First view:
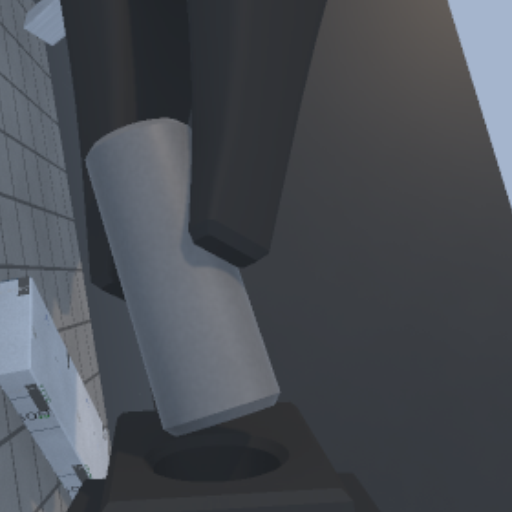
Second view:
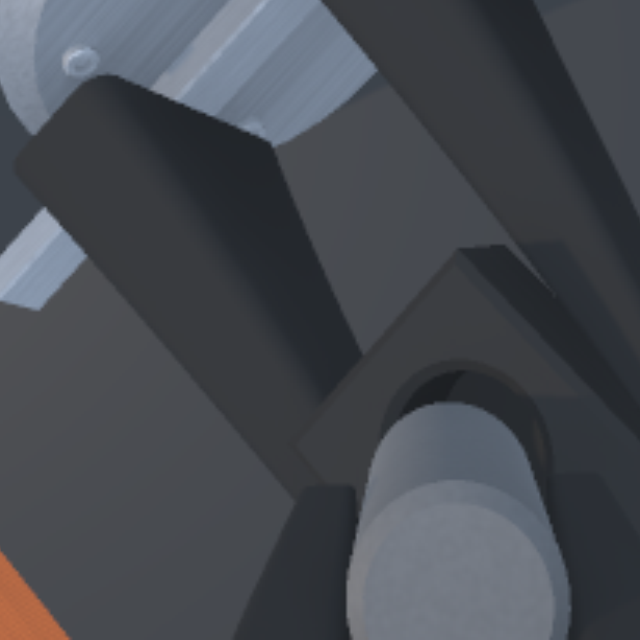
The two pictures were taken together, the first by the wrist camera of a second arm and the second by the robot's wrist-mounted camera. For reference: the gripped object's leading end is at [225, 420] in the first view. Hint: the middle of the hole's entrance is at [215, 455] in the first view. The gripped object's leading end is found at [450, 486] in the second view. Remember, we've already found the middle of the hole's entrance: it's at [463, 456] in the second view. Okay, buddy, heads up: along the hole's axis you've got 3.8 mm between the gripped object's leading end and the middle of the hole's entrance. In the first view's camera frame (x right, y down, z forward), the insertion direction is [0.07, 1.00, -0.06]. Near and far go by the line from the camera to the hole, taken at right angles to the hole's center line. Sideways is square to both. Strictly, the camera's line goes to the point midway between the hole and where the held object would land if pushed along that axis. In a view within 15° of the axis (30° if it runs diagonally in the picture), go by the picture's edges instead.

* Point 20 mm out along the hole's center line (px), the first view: [204, 293]
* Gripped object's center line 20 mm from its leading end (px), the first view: [177, 269]
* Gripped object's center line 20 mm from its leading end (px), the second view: [453, 537]
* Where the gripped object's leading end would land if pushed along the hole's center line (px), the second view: [463, 479]
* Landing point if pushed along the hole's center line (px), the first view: [227, 451]

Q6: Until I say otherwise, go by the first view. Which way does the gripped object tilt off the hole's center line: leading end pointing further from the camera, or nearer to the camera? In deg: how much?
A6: 15 deg nearer

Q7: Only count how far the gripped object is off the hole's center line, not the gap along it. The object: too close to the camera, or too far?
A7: Too far

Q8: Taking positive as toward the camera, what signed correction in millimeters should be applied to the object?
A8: +1.5 mm

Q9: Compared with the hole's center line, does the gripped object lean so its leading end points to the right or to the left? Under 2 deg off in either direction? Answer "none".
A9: Right

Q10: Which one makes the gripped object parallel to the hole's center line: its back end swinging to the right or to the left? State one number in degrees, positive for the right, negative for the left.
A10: 14

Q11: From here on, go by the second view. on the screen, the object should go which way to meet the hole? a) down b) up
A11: b

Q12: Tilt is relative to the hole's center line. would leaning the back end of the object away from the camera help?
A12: yes
